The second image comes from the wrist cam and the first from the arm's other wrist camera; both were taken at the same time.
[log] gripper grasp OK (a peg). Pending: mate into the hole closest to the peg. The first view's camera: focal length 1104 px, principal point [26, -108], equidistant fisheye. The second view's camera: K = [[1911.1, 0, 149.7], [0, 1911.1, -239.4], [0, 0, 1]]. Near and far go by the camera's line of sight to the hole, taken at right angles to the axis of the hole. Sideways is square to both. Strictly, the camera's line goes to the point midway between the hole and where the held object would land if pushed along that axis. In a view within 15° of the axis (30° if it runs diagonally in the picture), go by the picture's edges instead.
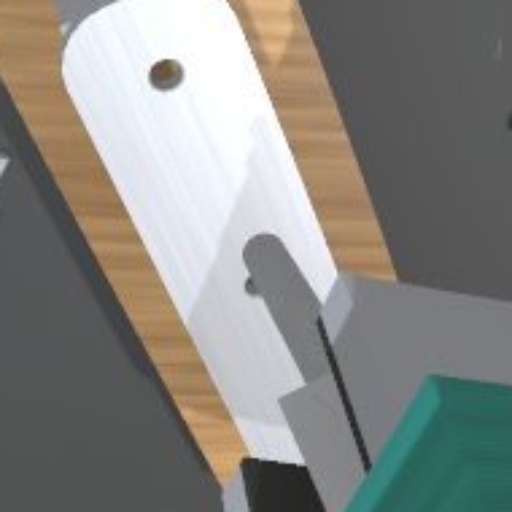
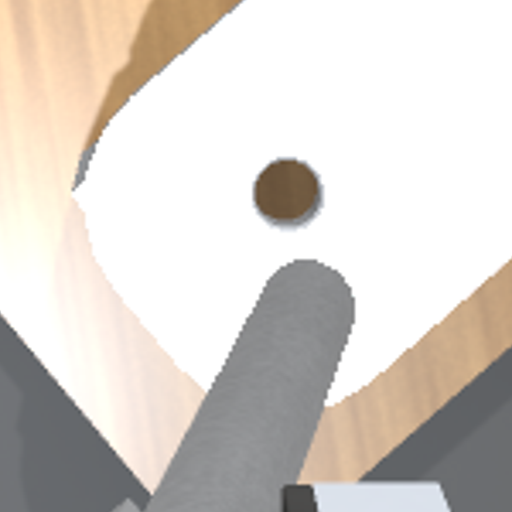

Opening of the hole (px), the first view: [166, 75]
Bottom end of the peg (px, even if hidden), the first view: [262, 252]
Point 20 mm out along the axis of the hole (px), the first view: [185, 126]
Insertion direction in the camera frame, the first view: [-0.05, -0.29, 0.96]
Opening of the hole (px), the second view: [287, 194]
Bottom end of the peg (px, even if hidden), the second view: [309, 304]
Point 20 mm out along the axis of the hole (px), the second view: [305, 230]
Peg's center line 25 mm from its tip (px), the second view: [236, 468]
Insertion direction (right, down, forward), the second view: [0.00, 0.07, 1.00]
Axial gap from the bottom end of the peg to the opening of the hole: 62.0 mm
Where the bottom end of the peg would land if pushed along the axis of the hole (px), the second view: [253, 167]
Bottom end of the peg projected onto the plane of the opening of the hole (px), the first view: [184, 63]
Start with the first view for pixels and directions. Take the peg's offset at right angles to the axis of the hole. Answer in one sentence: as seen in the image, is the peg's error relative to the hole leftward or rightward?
Its error is rightward.
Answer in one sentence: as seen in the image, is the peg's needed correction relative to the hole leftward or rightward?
Its needed correction is leftward.
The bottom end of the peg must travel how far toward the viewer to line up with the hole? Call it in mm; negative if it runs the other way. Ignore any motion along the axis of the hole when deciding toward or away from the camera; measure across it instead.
-1.0
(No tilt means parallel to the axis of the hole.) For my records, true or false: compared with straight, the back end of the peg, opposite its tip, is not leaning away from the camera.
True
